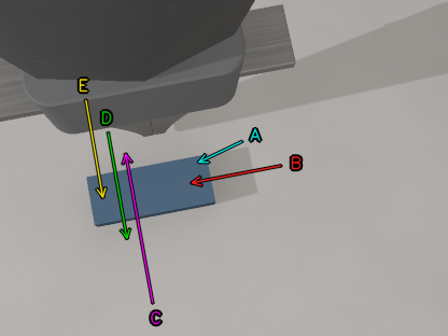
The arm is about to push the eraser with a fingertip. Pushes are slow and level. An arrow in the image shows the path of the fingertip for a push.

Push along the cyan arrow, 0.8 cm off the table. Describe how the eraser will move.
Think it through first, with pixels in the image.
The push goes from [241, 141] to [199, 162].
In the image, it goes mostly left.
The center of mass is at [151, 191].
The push's line passes through the center of mass.
Pushing left, through the center of mass, slides it with almost no turn.
Answer: It slides along with almost no turn.
